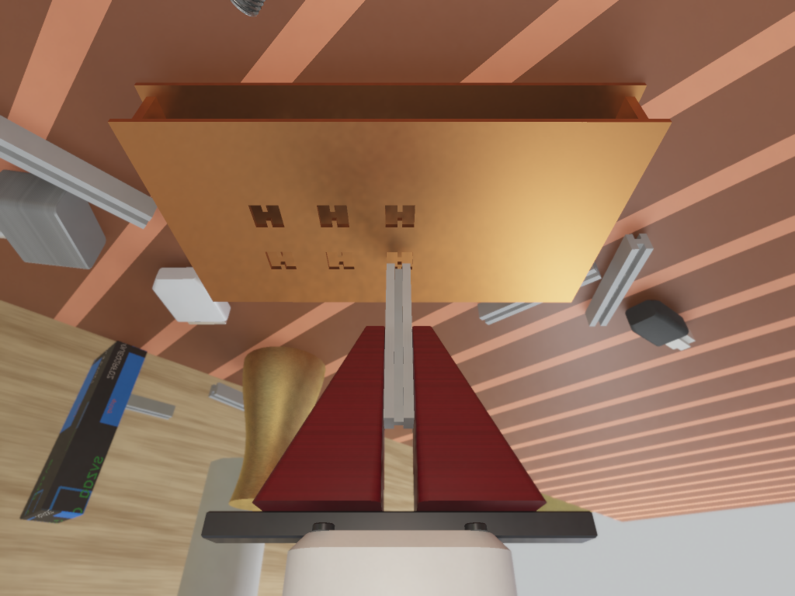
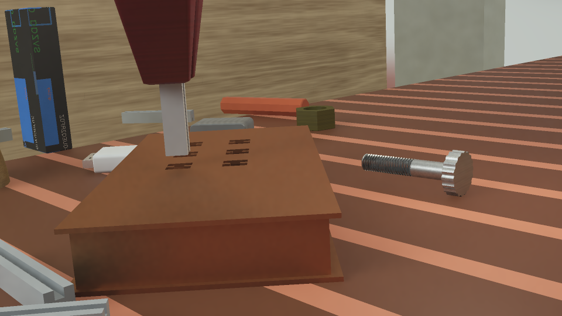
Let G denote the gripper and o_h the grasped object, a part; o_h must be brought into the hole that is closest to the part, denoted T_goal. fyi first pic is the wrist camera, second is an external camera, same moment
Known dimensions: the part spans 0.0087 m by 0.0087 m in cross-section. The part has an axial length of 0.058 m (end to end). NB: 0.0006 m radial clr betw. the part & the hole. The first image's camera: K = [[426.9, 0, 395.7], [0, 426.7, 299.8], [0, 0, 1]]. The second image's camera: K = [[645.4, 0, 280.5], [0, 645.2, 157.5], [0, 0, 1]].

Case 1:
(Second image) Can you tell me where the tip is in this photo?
(178, 153)

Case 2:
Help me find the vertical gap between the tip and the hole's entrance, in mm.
5.1 mm

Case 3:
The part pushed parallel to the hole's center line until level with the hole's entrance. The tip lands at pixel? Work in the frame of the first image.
(398, 260)

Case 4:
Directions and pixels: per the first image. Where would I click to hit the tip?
(398, 271)

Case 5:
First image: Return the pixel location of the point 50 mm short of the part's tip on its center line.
(398, 397)

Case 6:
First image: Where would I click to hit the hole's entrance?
(399, 260)

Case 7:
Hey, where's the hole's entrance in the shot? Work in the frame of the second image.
(179, 166)

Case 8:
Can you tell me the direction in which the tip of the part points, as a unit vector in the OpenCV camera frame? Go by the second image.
[0.05, 0.98, 0.22]

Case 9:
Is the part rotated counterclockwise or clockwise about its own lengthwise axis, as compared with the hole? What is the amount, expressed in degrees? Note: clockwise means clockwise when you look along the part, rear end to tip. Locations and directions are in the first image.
0 deg

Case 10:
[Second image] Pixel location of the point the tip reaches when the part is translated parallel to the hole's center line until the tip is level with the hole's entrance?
(179, 165)

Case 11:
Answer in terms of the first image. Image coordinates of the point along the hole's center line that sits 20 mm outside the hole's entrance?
(399, 303)

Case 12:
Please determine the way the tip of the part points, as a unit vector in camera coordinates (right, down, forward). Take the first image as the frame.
[0.00, -0.80, 0.60]

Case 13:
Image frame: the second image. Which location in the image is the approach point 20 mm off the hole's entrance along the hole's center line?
(174, 116)

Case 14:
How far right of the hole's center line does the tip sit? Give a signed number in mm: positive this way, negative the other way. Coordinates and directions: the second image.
0.1
